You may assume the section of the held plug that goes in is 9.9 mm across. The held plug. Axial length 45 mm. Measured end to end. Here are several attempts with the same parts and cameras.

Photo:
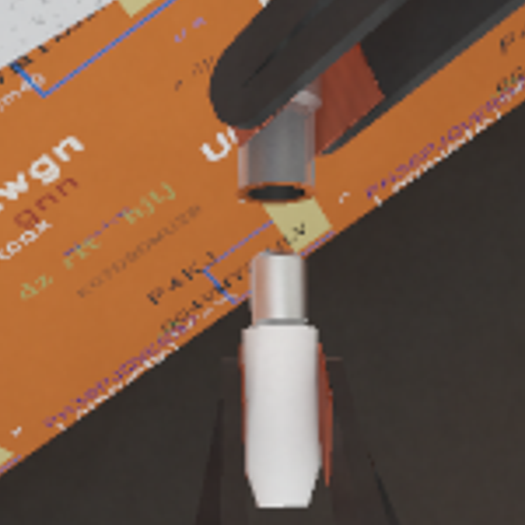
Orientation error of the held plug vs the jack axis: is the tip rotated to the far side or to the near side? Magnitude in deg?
0.0°
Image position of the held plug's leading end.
x=277, y=253
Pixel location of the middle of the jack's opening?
x=276, y=193
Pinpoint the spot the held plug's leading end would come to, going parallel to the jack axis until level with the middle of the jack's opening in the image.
x=276, y=193

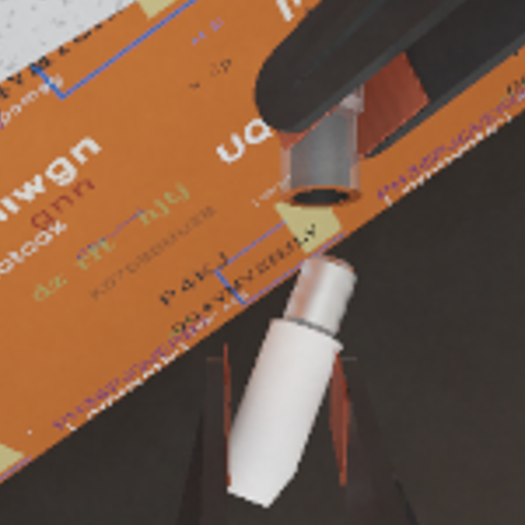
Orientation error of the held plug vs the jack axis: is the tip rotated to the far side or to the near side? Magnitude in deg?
2.2° to the far side
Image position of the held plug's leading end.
x=333, y=261
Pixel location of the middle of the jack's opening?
x=320, y=197
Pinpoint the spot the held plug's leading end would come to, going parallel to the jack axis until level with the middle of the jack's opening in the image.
x=331, y=196

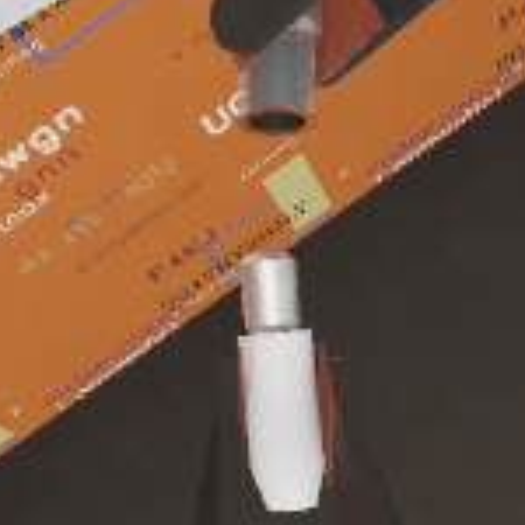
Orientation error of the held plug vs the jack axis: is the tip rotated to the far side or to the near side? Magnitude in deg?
9.5° to the near side
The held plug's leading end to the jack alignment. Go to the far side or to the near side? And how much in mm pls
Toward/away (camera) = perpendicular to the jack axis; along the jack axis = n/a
1 mm to the far side
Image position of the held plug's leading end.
x=265, y=253
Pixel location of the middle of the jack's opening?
x=277, y=121
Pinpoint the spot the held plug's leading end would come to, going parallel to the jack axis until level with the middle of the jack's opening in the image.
x=263, y=120

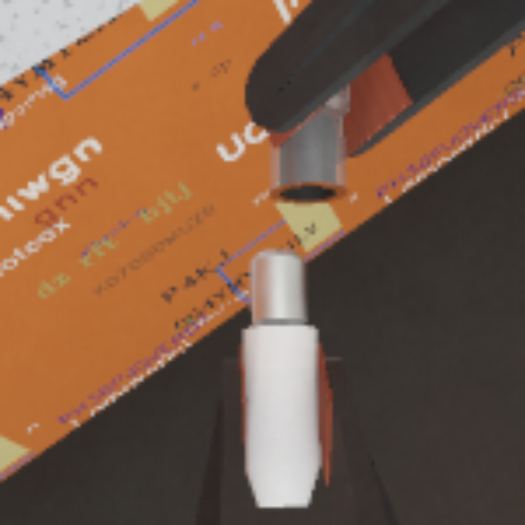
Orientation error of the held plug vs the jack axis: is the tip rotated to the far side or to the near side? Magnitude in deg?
0.0°
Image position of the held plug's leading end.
x=277, y=253
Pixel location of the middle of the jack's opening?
x=308, y=193
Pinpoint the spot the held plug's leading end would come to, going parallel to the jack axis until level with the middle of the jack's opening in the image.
x=276, y=181

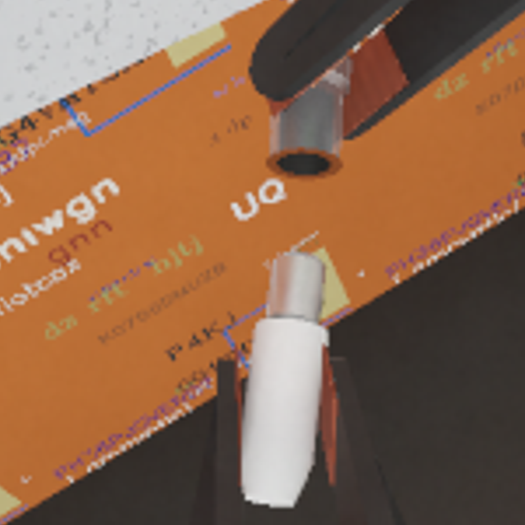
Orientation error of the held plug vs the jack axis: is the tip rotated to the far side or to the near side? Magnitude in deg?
3.0° to the far side
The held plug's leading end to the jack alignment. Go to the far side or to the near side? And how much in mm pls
9 mm to the far side
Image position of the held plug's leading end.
x=300, y=258
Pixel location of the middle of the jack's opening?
x=304, y=164
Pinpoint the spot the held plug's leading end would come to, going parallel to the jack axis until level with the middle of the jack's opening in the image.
x=305, y=144

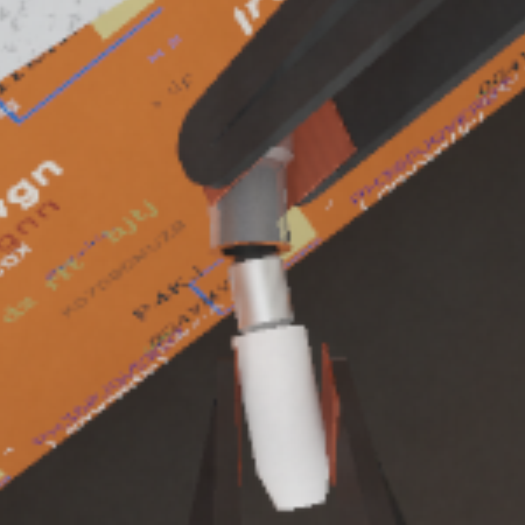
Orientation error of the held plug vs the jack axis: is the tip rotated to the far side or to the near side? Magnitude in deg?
3.5° to the near side
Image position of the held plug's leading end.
x=253, y=255
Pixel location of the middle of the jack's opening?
x=249, y=250
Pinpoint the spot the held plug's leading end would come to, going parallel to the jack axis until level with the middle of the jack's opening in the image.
x=253, y=251

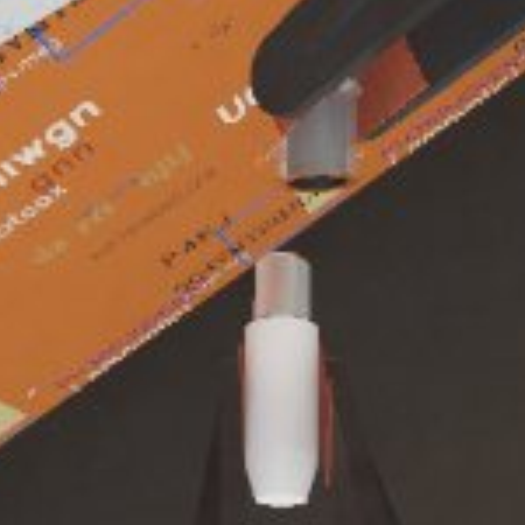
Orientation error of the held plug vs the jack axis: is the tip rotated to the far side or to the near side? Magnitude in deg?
15.1° to the far side
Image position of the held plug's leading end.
x=282, y=259
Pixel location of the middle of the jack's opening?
x=317, y=182
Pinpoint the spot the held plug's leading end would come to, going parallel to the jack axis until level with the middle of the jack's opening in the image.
x=280, y=192

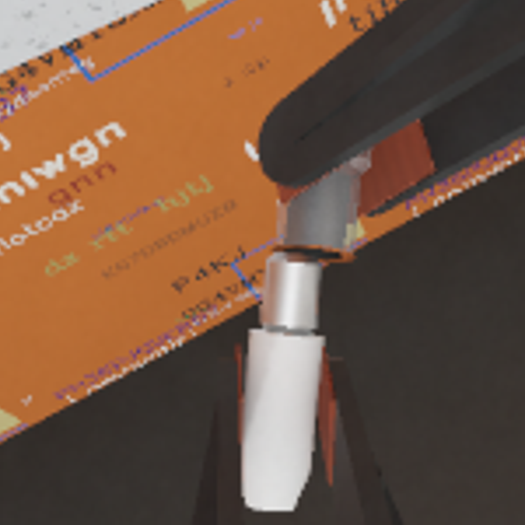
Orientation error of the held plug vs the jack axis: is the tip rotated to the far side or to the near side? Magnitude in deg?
9.5° to the near side
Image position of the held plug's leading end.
x=295, y=254
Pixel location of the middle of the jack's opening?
x=313, y=253
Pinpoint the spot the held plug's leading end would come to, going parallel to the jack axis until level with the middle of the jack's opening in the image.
x=295, y=250
